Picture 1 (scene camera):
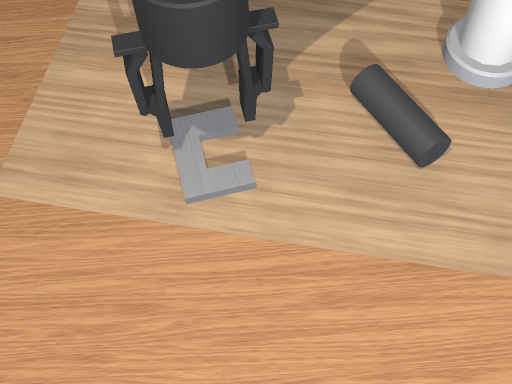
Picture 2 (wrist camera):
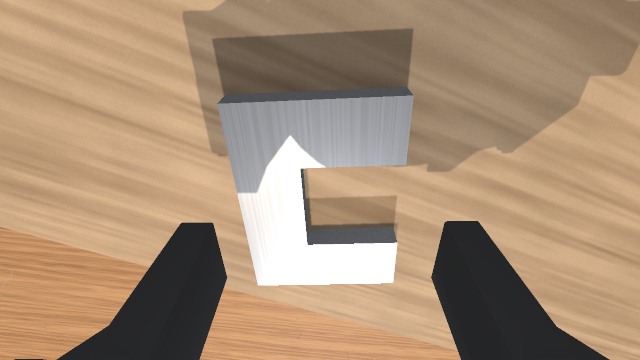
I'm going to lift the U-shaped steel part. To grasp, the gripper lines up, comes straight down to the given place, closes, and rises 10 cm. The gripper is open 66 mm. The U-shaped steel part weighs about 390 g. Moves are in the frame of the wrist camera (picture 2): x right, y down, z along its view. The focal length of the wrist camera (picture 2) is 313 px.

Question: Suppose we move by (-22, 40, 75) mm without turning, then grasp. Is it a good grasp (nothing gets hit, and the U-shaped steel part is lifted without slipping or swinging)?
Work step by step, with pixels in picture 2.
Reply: Open fingertips: (224, 294) and (345, 294)
Their height above the table: 4 mm
Way in: clear.
Between the pads: nothing. They close 4 mm to the side of it.
Answer: No

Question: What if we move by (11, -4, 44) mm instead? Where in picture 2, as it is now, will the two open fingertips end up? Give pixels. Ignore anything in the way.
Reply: (276, 220) and (425, 219)
